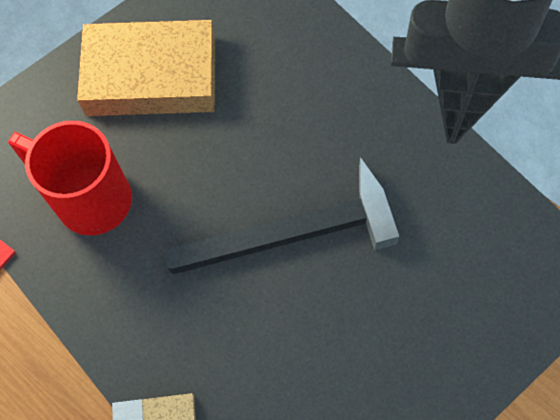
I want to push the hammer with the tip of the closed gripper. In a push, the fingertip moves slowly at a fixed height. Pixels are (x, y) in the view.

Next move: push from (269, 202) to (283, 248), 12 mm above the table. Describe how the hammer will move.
It slides, and turns counterclockwise by about 20° (seen from above).
